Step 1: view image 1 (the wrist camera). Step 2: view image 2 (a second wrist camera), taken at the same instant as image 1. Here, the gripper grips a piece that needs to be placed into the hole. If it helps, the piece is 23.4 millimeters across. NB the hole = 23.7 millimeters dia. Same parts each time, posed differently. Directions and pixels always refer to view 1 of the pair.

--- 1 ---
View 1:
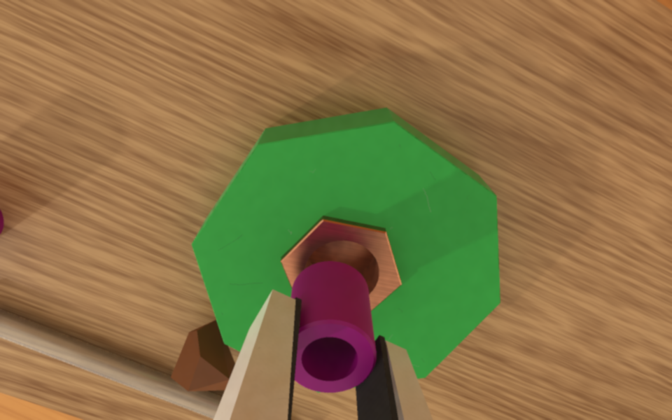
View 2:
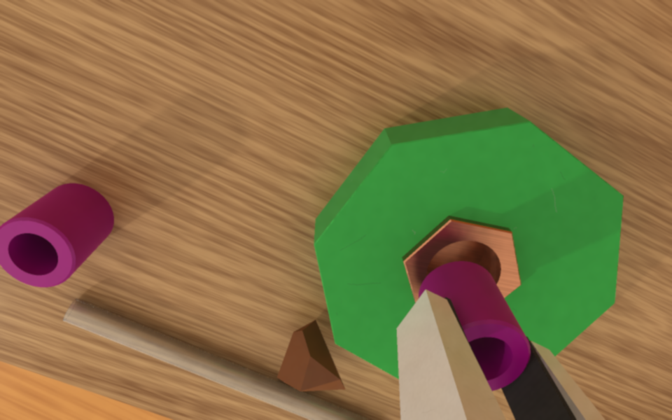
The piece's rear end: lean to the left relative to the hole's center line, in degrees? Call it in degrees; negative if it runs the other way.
0

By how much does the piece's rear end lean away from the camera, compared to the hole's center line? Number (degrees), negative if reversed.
0

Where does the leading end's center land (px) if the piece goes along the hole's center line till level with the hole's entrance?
(330, 280)

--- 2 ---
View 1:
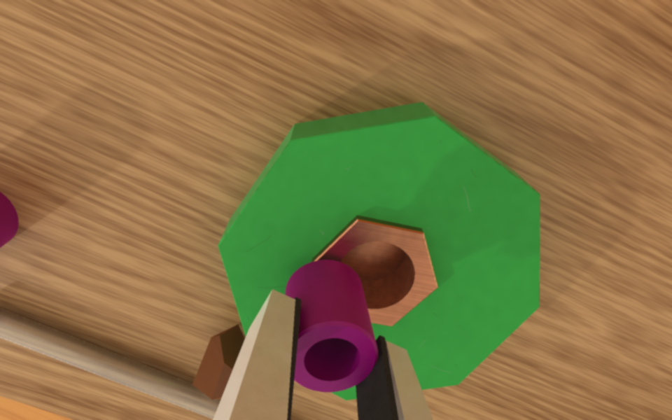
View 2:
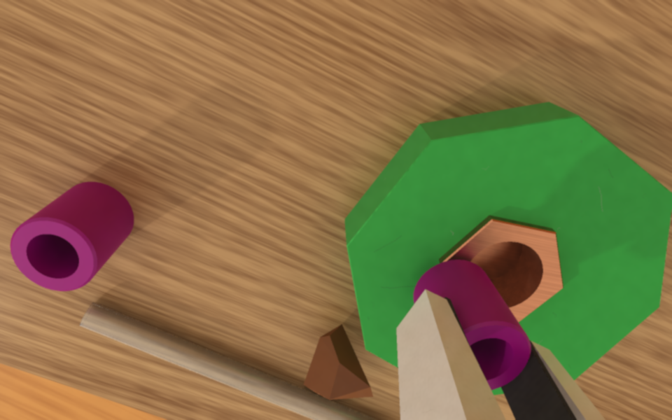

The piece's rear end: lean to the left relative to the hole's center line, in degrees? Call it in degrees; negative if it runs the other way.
-4

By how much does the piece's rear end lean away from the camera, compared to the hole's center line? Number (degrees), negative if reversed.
+3

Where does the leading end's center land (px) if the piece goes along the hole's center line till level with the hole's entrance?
(324, 290)
